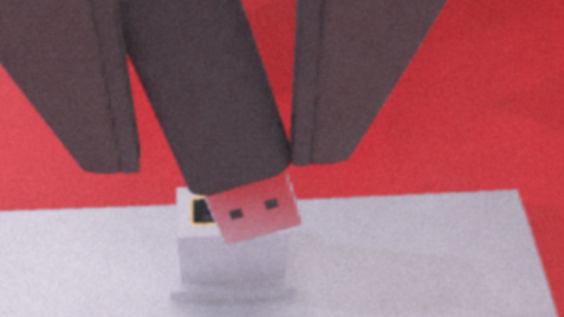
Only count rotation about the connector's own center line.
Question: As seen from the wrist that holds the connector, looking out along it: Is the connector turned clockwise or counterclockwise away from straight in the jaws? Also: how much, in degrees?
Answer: 2.5° counterclockwise
